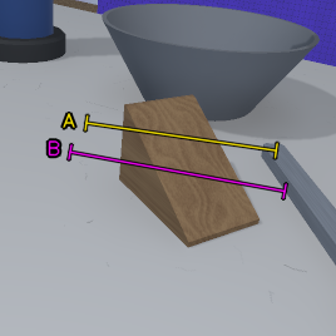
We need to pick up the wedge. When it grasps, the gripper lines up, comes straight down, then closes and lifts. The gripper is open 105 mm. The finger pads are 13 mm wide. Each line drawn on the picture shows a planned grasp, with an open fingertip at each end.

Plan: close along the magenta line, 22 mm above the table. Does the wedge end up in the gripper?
No
